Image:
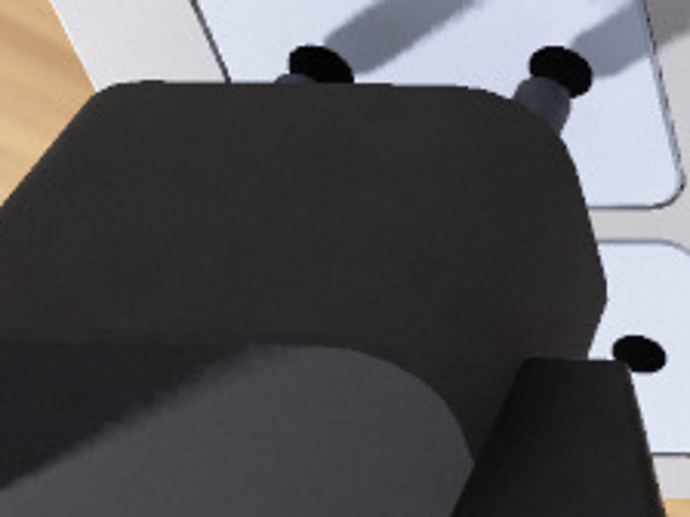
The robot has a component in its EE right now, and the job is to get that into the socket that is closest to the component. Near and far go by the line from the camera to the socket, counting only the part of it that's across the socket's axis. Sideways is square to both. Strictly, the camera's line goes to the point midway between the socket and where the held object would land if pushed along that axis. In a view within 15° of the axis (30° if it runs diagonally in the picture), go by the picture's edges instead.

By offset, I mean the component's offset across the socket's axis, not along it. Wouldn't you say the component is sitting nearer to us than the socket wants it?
No
